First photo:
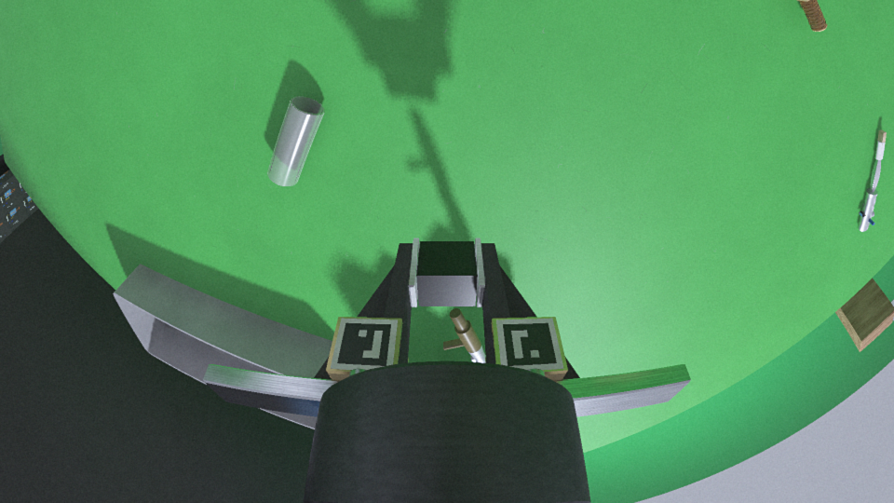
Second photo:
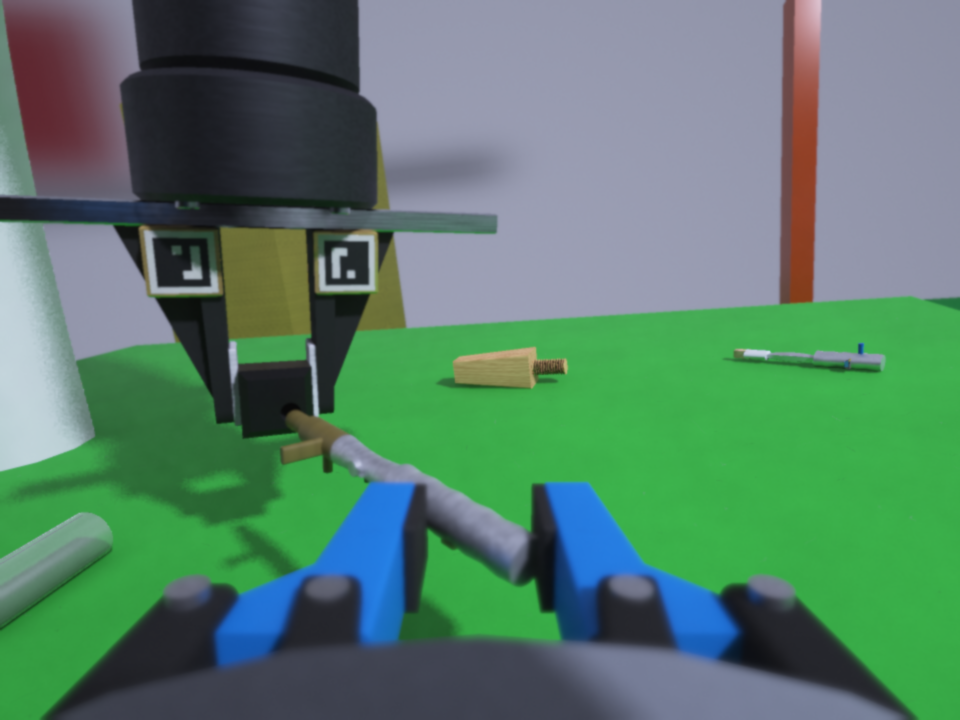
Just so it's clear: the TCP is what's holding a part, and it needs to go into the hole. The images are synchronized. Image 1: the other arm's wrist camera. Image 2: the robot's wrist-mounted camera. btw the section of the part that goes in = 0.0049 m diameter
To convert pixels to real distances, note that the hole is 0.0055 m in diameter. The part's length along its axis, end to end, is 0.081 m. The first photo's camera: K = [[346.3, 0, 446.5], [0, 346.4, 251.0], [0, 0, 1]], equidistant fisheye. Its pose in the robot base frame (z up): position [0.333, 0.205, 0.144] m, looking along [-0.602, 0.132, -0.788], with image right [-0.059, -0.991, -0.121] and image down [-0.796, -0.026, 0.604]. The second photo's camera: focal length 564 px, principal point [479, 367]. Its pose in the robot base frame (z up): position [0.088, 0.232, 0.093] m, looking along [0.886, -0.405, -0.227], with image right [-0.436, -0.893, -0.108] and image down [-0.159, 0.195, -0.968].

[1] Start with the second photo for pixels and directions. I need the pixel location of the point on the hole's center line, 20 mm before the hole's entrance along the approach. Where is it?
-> [297, 431]

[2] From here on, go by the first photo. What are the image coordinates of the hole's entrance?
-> [455, 287]

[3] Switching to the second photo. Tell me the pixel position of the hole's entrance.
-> [290, 412]

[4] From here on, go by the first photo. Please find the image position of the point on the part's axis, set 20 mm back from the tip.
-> [470, 339]

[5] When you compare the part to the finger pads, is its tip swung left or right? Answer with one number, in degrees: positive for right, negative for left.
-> -42.3

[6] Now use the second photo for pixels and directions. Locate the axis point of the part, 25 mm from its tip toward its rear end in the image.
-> [343, 449]

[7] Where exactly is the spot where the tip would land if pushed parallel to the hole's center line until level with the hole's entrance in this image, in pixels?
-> [290, 408]

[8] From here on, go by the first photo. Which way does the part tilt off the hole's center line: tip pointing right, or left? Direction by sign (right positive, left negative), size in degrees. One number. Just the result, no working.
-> -19.7

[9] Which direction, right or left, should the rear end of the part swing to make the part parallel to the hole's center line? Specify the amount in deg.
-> Left, 19.7 deg

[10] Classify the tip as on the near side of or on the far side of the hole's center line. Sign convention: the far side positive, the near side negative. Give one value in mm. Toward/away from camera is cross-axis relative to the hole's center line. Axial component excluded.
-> -1

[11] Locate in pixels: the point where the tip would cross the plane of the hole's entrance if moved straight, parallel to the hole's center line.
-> [455, 289]

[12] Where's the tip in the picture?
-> [455, 313]

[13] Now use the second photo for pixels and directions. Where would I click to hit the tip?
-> [294, 419]

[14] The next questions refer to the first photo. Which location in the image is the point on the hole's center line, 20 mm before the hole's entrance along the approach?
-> [454, 323]

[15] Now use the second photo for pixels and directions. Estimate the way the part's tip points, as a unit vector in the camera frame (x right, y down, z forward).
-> [-0.67, -0.20, 0.71]

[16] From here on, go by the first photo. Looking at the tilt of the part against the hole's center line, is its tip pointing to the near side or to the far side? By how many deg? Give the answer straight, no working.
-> Near side, 5.6 deg

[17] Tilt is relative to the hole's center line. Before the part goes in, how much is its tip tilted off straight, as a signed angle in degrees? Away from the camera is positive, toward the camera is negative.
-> -5.6°

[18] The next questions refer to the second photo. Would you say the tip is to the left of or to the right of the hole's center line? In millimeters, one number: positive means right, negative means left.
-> 0

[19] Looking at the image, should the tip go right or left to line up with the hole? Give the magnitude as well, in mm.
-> 0 mm

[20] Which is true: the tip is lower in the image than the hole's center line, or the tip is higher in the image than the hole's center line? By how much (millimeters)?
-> Higher, 1 mm

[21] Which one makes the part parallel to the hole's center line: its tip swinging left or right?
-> Right

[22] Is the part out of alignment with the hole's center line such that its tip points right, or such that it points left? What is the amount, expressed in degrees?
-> Left, 19.9 deg
